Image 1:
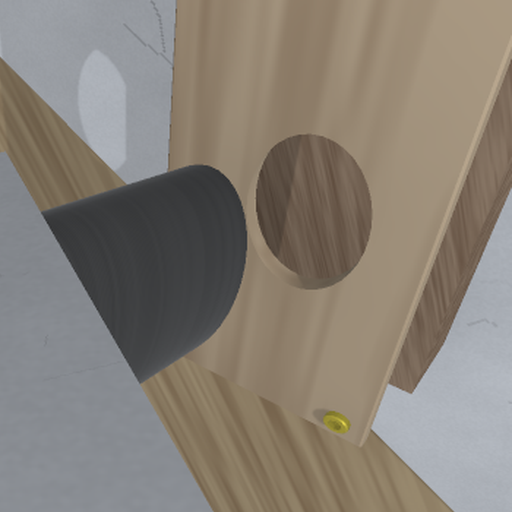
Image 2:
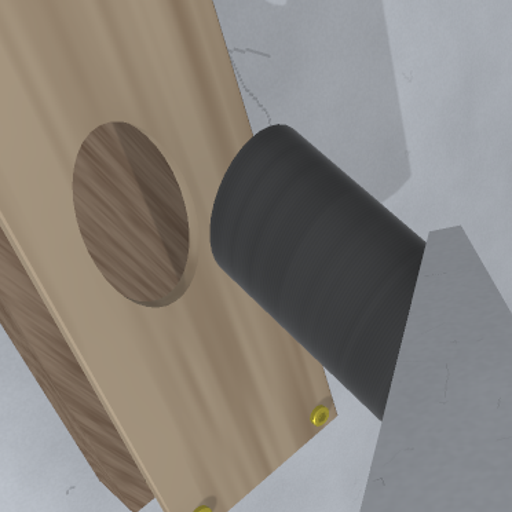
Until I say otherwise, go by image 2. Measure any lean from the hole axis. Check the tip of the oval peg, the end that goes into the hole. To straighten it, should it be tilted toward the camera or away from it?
Away from it
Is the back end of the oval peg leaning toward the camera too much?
No
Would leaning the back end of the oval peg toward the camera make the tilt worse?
No
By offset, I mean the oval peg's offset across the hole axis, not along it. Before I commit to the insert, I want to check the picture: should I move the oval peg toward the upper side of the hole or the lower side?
Move it toward the lower side in the picture.
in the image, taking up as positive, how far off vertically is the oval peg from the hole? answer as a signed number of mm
+10.3 mm
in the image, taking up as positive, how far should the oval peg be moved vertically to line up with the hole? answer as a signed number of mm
-10.3 mm
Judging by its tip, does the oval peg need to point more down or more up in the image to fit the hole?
down
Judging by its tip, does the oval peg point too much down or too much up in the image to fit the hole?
up
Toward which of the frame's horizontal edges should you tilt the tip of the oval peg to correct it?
Toward the bottom edge
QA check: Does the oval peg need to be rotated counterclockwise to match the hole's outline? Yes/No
No
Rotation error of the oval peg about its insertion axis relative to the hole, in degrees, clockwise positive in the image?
-4
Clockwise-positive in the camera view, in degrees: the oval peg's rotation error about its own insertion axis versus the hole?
-4°
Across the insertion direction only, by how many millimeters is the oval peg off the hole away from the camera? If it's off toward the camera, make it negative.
+6.4 mm
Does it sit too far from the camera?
Yes.
